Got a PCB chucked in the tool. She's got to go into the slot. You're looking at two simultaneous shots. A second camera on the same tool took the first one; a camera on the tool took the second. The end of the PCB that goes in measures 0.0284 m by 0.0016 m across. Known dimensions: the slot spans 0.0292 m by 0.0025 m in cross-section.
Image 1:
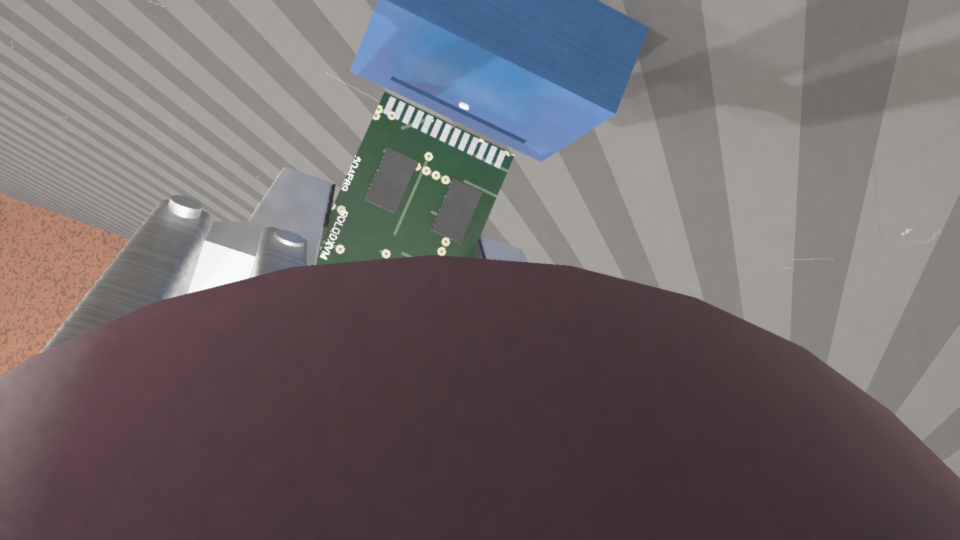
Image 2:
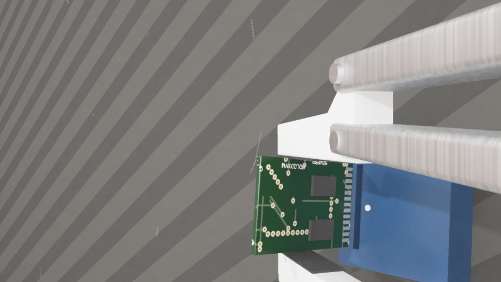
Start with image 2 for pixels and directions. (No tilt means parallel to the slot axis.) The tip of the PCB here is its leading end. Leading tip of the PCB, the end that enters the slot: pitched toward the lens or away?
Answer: Toward the lens
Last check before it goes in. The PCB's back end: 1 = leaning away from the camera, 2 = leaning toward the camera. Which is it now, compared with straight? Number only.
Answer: 1
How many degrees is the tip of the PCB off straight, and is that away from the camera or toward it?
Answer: 3°, toward the camera
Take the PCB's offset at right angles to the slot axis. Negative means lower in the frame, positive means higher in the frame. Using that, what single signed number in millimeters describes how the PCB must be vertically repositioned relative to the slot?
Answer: -0.7 mm
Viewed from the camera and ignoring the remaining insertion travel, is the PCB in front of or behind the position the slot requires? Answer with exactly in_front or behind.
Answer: behind
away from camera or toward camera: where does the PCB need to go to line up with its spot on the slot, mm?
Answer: toward camera, 1.5 mm
